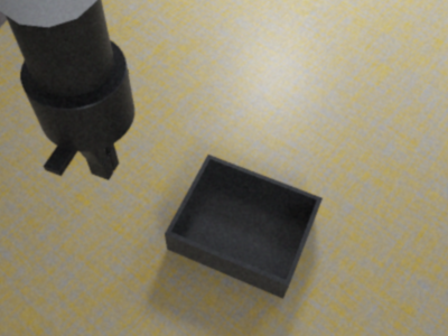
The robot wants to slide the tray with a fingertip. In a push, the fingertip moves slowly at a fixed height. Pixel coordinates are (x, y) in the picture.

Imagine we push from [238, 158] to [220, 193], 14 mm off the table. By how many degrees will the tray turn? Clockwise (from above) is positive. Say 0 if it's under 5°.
-19
